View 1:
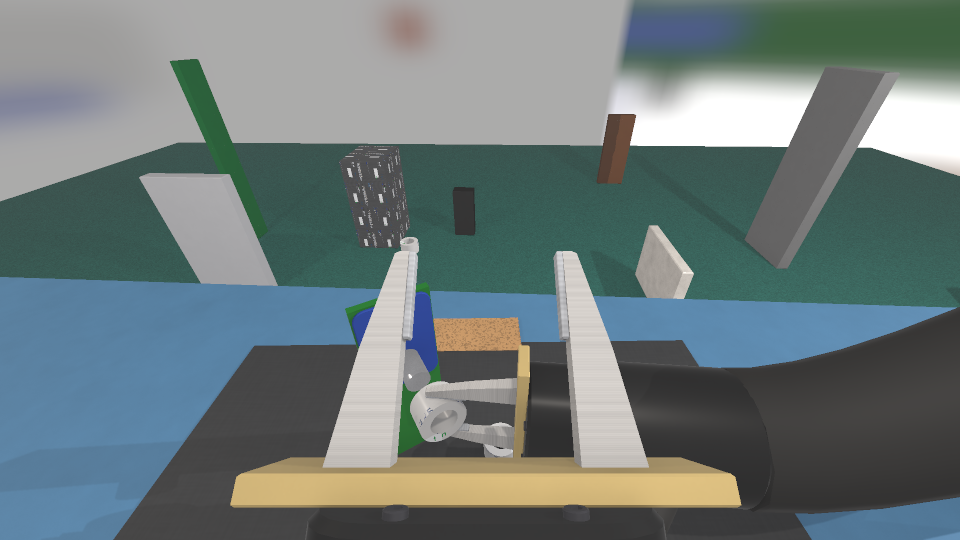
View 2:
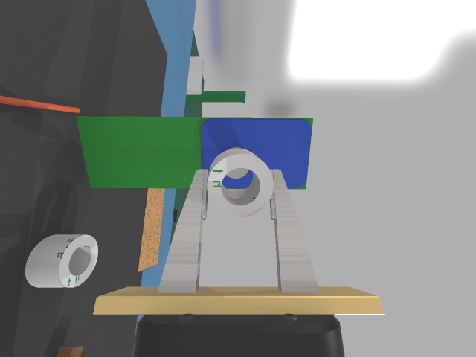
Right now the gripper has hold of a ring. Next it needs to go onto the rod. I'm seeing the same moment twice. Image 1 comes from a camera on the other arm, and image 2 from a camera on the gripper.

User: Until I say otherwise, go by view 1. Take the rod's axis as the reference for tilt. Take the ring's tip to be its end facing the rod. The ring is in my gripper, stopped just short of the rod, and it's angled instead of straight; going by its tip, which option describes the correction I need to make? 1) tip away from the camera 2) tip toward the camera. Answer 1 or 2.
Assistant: 2

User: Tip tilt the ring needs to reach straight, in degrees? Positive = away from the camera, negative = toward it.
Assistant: -6°

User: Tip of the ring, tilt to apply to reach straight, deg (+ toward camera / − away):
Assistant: 6°

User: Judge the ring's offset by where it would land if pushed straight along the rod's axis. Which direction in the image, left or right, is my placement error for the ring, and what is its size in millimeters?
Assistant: Right, 2.3 mm

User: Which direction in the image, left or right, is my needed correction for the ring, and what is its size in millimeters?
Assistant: Left, 2.3 mm
